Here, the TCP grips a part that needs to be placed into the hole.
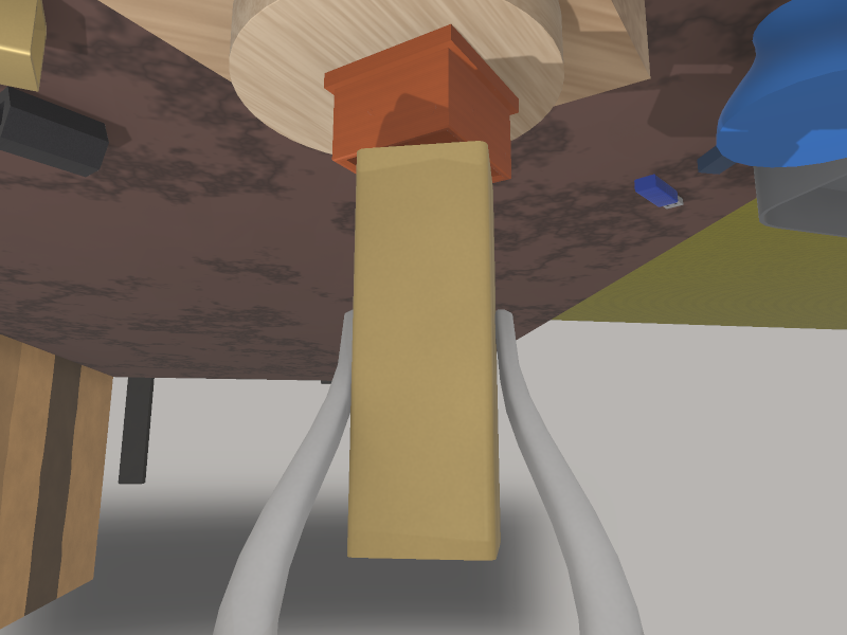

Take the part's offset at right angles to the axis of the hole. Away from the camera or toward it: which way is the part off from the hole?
toward
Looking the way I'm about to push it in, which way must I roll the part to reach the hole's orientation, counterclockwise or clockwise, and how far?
Counterclockwise, 23°.
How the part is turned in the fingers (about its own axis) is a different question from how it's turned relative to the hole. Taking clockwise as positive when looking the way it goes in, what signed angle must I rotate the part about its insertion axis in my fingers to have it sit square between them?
8°
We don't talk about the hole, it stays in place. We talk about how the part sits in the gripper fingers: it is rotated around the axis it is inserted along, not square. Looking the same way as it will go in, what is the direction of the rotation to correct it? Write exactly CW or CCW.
CW
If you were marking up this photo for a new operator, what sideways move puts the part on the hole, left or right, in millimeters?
Left, 1 mm
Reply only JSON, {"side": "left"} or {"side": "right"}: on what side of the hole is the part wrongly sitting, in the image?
{"side": "right"}
